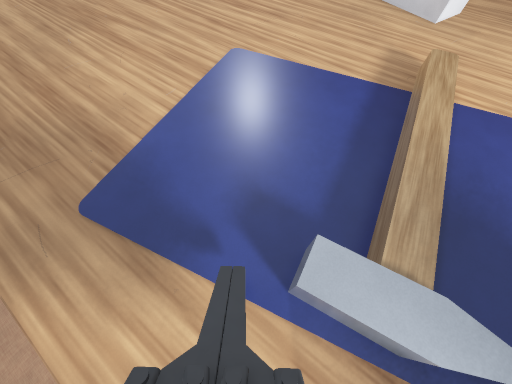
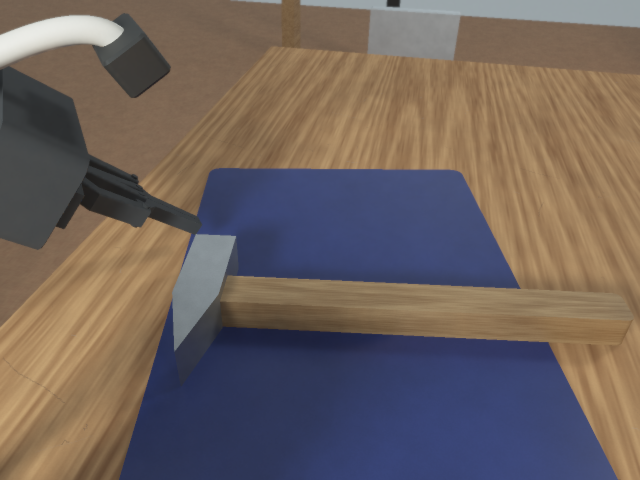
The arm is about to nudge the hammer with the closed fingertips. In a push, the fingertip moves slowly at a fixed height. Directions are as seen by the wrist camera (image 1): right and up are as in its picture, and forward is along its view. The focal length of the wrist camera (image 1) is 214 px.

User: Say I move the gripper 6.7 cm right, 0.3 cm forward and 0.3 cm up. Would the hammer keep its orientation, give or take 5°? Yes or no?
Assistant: Yes

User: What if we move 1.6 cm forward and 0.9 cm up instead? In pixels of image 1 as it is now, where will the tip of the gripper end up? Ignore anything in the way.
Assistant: (236, 246)

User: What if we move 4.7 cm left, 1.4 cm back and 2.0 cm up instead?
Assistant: (117, 238)
